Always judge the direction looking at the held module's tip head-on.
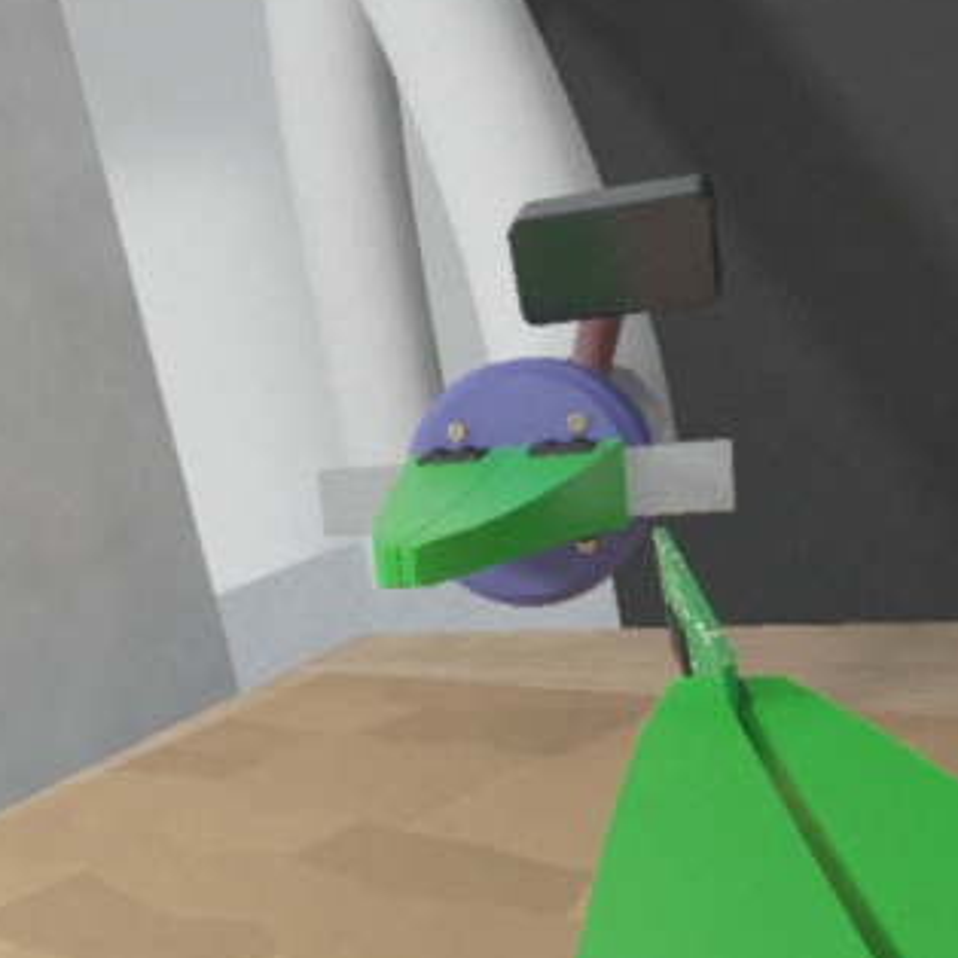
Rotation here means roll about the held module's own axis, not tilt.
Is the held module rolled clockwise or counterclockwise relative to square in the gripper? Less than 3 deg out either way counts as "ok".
clockwise
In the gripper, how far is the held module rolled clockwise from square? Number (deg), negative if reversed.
10
